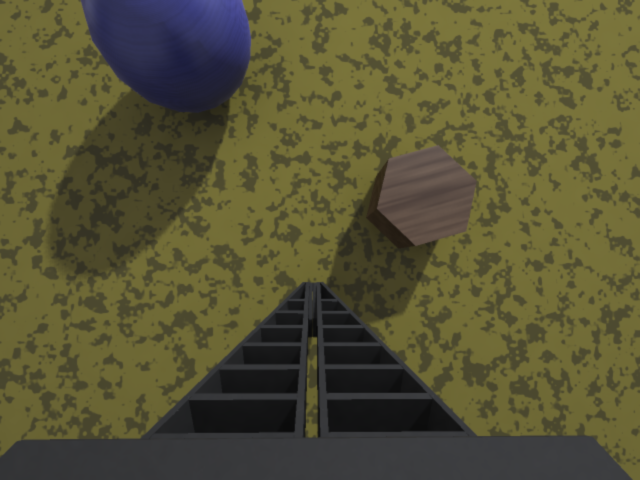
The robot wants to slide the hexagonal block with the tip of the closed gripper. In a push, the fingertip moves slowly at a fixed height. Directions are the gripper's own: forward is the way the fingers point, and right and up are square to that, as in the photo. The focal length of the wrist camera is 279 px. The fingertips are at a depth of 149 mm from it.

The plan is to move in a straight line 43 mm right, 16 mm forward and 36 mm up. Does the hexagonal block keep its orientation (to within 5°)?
Yes.

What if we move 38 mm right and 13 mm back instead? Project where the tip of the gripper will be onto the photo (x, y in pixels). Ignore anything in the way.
(390, 303)

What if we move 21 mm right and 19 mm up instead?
(354, 258)
